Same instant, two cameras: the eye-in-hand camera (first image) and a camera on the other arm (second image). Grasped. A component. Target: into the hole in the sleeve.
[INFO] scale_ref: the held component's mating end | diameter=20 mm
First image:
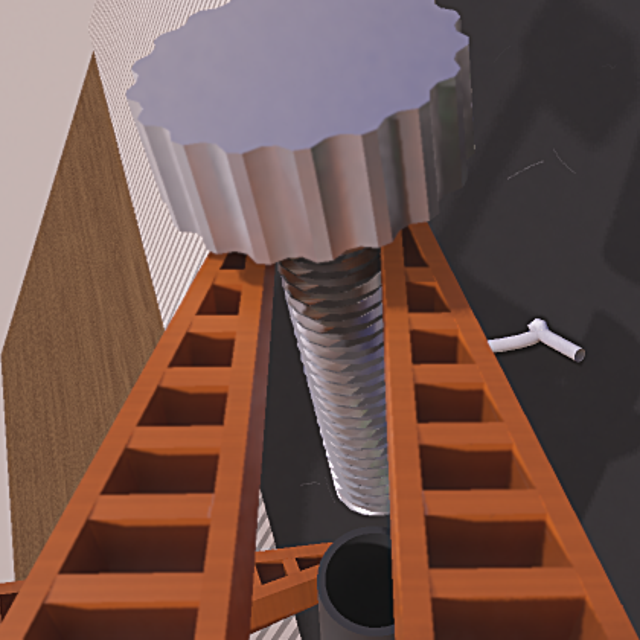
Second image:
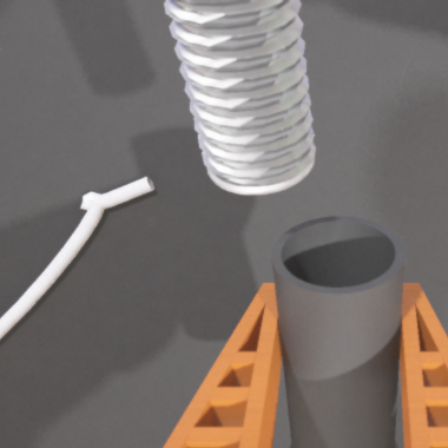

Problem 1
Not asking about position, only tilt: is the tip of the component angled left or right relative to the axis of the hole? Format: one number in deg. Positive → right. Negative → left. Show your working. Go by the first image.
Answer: Tip at (379, 477)
50 mm back along its center line: (347, 315)
If it were straight, that would be at (382, 312)
The difference has a component of 34.9 px left
At about 5.6 px/mm, that's 34.9 / 5.6 = 6.2 mm
Its rear end leans asin(6.2 / 50) = 7° that way, so its tip points right
Final answer: 7

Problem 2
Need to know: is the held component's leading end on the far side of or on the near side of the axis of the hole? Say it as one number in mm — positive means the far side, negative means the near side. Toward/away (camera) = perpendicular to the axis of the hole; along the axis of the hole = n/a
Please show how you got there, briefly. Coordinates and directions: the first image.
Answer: The first image: tip at (379, 477), hole at (374, 578)
The second image: tip at (261, 164), hole at (338, 252)
Let g be the gap along the axis, d the offset away from the first image's camera, and s the offset to the right in the first image
s ≈ 0.7 mm
In the first image it looks 20.2 mm out along the axis: 0.48 g + 0.88 d = 20.2
In the second image it looks 16.0 mm out along the axis: 0.82 g + 0.26 d + 0.52 s = 16.0
Solving: g = 14.3 mm, d = 15.2 mm
Final answer: 15.2

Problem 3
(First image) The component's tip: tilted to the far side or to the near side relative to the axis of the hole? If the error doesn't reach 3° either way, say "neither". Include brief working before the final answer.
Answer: If it were straight, the component would be seen about 35° from end-on
It's seen about 34° from end-on
Its rear end leans 35 - 34 = 1° to the near side, so its tip points to the far side
Final answer: neither

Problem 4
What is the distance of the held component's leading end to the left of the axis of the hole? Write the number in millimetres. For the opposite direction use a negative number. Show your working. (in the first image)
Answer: Tip at (379, 477), hole at (374, 578)
Gap along the axis ≈ 14.4 mm
Pushed straight in, it lands at (378, 514)
Its miss has a component of 3.0 px right
Scale that way ≈ 4.56 px/mm
Offset = 3.0 / 4.56 = 0.7 mm
Final answer: -0.7

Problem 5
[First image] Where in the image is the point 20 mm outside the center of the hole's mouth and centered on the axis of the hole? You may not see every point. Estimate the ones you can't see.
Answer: (375, 526)

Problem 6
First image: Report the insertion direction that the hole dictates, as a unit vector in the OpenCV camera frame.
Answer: [0.00, 0.77, 0.63]

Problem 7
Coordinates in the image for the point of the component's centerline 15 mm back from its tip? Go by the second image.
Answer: (247, 86)

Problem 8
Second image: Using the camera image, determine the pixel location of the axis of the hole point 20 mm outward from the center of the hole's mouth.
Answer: (335, 153)

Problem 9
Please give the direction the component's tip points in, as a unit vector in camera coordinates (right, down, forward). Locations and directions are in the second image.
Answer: [0.04, 0.67, 0.74]

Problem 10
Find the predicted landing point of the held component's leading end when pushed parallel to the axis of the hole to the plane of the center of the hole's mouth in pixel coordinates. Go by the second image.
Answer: (269, 231)

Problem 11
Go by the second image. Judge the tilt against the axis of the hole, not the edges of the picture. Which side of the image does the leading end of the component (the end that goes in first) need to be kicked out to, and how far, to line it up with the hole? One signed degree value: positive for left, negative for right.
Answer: 3°

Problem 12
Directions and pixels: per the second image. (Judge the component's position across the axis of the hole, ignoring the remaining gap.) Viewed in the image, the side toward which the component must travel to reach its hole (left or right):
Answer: Right

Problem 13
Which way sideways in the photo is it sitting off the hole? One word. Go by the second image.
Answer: left
